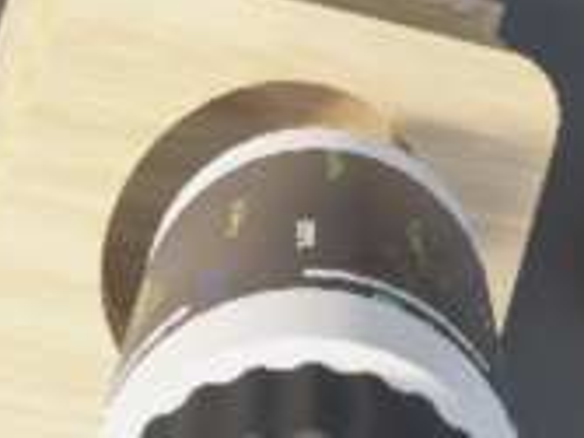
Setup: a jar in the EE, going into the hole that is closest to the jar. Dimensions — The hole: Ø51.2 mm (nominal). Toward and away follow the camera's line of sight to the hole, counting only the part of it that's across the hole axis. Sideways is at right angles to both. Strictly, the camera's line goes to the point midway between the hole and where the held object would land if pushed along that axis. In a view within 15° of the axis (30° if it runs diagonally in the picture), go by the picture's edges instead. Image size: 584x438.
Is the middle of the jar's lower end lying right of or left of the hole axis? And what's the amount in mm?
2.9 mm right
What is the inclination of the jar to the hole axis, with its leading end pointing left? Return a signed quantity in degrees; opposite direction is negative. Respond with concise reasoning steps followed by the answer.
Leading end at [316, 292]
30 mm back along its center line: [310, 414]
If it were straight, that would be at [379, 406]
The difference has a component of 64.6 px left
At about 8.45 px/mm, that's 64.6 / 8.45 = 7.6 mm
Its tail end leans asin(7.6 / 30) = 15° that way, so its leading end points right
Answer: -15
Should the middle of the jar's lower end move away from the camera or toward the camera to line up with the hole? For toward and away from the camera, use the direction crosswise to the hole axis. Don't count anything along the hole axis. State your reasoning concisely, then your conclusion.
Leading end at [316, 292], hole at [272, 252]
Gap along the axis ≈ 8.1 mm
Pushed straight in, it lands at [302, 266]
Its miss has a component of 28.9 px away from the camera
Scale that way ≈ 6.3 px/mm
Offset = 28.9 / 6.3 = 4.6 mm
Answer: Toward
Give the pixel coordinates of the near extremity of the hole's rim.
[195, 107]
